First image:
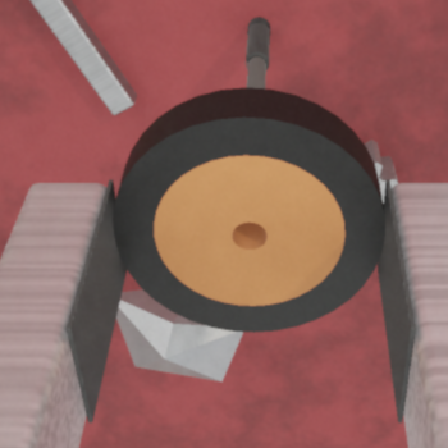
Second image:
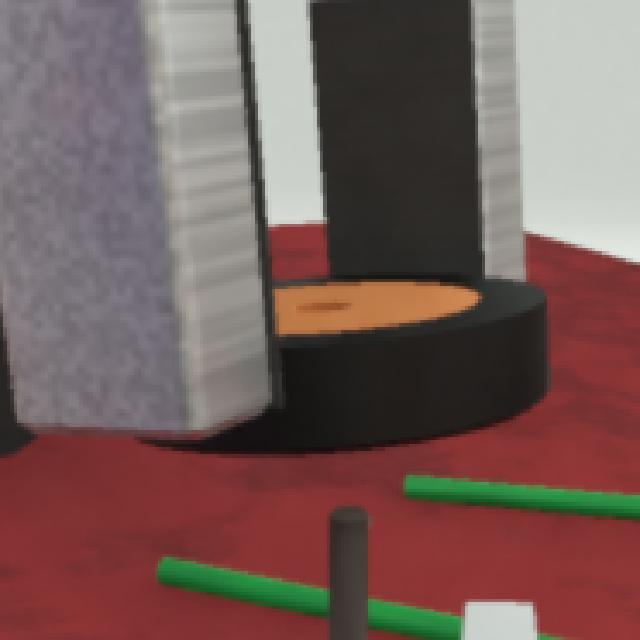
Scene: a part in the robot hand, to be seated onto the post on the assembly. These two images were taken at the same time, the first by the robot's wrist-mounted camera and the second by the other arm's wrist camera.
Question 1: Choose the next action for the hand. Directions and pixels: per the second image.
Swing the part's back end 5° to the right and 3° nearer to the camera, pivoting on its leading end. Move the part 2 mm to the right and 1 mm nearer to the camera. Then guide it straight on.
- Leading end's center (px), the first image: (251, 200)
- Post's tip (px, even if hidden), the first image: (251, 160)
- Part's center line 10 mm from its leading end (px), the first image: (249, 235)
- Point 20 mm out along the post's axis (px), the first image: (248, 215)
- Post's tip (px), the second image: (349, 509)
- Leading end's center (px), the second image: (331, 404)
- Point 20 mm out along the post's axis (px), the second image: (351, 323)
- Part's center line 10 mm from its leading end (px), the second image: (323, 308)
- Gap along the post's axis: 11 mm
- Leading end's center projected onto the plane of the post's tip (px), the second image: (330, 506)
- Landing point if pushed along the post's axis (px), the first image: (253, 170)
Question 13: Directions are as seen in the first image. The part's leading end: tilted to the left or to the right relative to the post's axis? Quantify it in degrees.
0°
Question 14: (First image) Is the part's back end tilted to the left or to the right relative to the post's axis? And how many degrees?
0°
